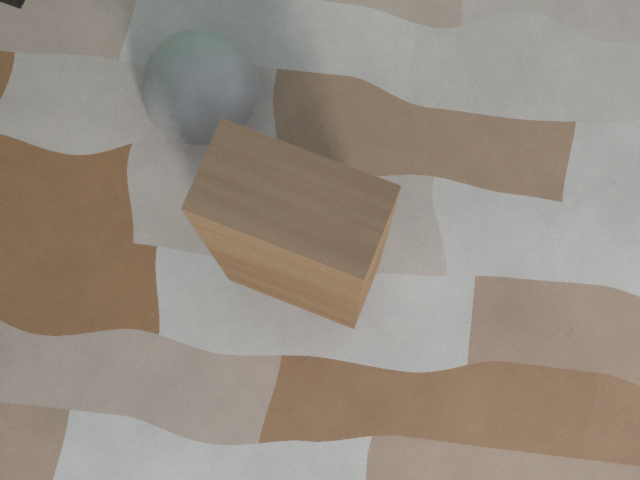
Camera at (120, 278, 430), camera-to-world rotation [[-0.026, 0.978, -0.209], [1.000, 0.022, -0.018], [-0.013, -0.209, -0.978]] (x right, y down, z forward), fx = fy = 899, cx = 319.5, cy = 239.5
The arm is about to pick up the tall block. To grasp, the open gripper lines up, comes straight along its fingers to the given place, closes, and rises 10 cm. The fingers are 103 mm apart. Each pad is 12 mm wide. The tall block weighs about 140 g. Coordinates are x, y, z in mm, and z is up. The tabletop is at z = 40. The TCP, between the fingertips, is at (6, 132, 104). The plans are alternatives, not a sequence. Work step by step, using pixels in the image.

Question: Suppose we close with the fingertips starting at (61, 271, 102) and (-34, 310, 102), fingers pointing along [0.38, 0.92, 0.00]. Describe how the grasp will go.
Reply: Open fingertips: (317, 268) and (424, 32)
Their height above the table: 62 mm
Way in: a finger hits the tall block at (220, 224).
Answer: A finger hits the tall block on the way in.

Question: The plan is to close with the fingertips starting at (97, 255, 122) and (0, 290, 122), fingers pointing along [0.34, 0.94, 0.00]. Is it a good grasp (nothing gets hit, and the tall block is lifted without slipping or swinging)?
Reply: Open fingertips: (267, 361) and (372, 94)
Their height above the table: 82 mm
Way in: clear.
The fingers overlap it by 37 mm from their tips.
Width at the pads: 31 mm
Once gripped, the pads press on it head-on.
Weight: about 140 g
Center of mass: (299, 241)
The pads can hold that.
Answer: Yes.

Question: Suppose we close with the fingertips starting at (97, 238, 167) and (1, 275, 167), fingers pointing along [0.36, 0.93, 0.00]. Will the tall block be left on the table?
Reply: Open fingertips: (197, 346) and (331, 43)
Their height above the table: 127 mm
Way in: clear.
The fingers overlap it by 22 mm from their tips.
Width at the pads: 30 mm
Once gripped, the pads press on it head-on.
Weight: about 140 g
Center of mass: (299, 241)
The pads can hold that.
Answer: No.
